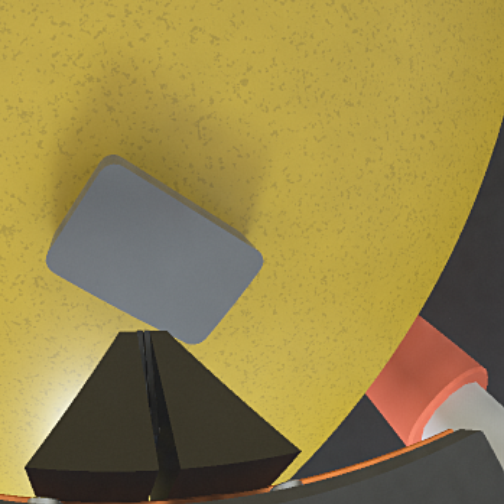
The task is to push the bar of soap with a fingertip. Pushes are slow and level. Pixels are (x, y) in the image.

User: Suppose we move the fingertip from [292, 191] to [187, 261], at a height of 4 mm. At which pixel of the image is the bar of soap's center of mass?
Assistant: [155, 253]

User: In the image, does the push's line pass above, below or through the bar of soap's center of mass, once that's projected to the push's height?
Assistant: Below it

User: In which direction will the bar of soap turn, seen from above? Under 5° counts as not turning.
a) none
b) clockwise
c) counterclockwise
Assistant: b
